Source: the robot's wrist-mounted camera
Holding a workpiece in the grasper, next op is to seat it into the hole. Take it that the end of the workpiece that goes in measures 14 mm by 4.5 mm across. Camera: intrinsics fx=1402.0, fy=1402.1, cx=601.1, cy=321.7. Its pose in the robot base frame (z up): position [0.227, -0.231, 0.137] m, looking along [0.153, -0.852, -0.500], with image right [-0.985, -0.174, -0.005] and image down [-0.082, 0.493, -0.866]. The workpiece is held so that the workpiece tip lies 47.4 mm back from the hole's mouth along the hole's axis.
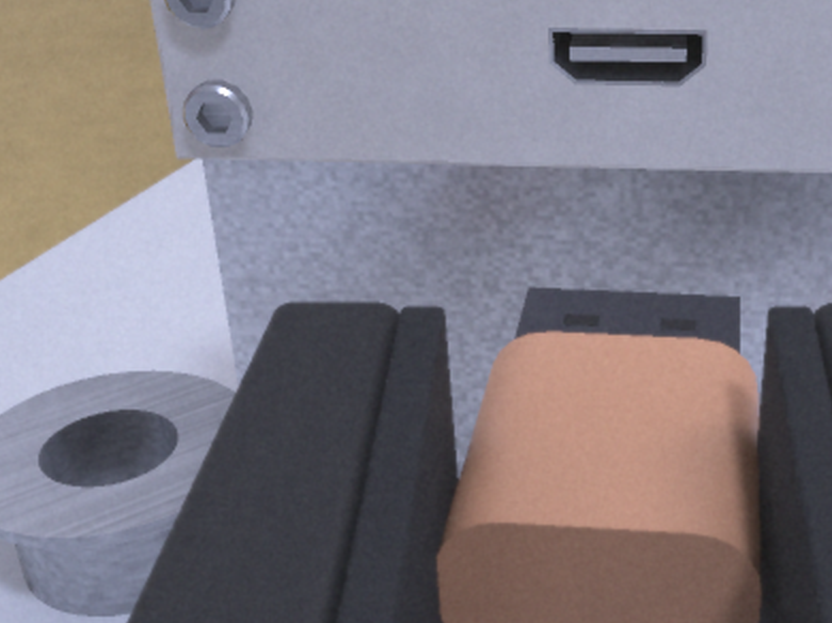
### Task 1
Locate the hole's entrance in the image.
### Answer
(627, 57)
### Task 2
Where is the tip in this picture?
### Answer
(633, 319)
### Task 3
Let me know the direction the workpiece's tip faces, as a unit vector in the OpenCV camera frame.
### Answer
[0.09, -0.50, 0.86]
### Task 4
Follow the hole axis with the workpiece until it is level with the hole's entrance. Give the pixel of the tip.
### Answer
(657, 74)
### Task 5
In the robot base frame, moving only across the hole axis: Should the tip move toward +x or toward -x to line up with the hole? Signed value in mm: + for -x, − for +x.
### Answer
-2.8
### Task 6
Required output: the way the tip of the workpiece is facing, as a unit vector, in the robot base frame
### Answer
[0.09, -1.00, 0.00]
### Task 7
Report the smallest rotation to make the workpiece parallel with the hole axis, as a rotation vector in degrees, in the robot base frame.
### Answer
[0, 0, 1]
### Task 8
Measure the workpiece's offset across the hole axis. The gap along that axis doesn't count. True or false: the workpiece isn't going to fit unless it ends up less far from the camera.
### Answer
True
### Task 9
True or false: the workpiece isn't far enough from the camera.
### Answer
False
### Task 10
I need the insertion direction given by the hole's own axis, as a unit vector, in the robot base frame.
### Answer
[0.11, -0.99, 0.00]
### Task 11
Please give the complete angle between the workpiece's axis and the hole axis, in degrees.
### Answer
1.1
